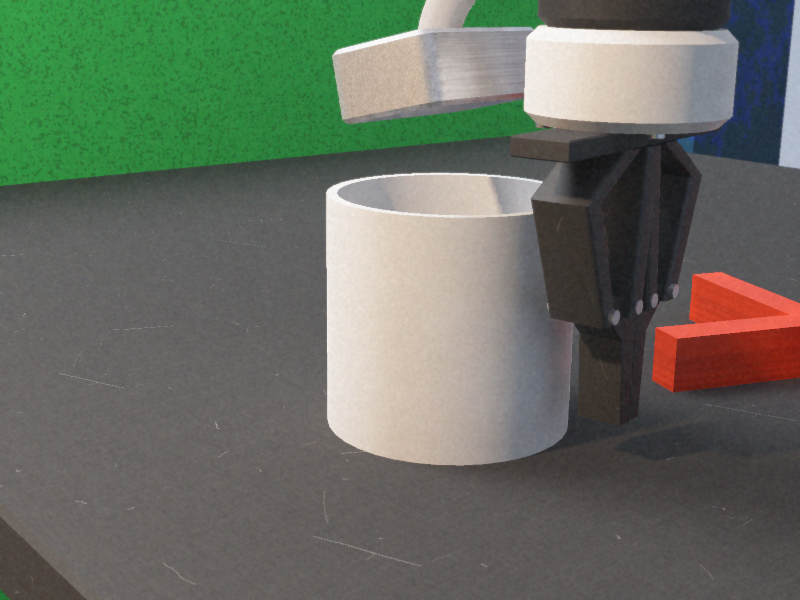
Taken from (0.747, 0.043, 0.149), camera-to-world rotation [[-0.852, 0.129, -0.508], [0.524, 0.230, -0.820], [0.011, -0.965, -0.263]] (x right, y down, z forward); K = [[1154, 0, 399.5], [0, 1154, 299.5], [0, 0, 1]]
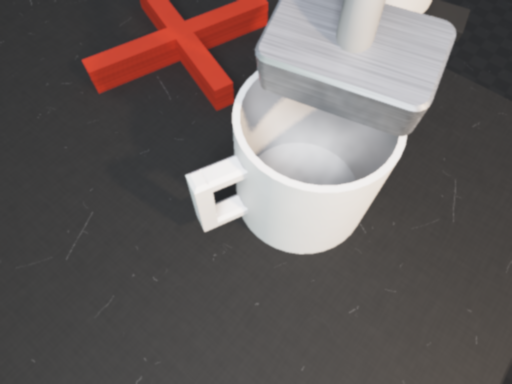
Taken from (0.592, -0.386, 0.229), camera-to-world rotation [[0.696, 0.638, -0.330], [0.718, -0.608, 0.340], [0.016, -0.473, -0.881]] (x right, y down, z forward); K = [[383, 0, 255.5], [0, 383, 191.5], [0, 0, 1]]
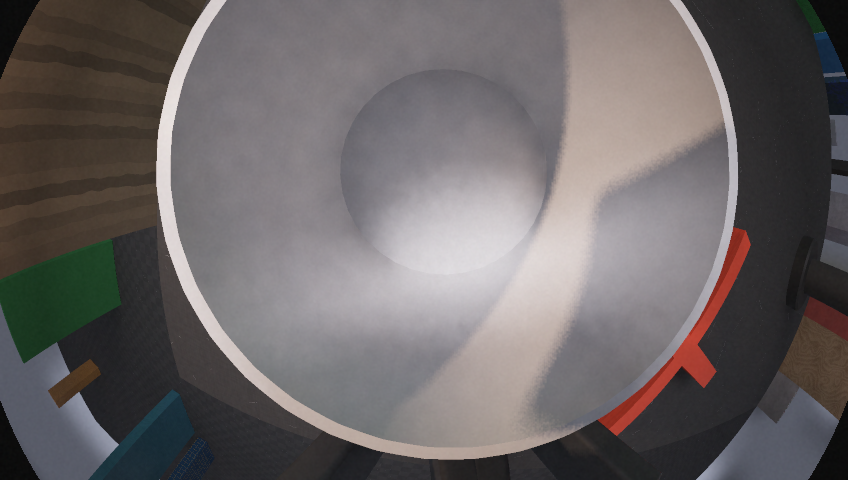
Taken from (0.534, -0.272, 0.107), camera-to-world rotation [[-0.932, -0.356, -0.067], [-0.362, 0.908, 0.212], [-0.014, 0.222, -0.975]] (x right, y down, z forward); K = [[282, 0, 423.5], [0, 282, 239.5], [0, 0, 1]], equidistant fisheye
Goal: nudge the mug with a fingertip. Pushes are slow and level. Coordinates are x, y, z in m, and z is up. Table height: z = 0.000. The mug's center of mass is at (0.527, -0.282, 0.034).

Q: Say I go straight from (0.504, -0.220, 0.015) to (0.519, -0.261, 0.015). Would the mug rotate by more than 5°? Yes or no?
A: No
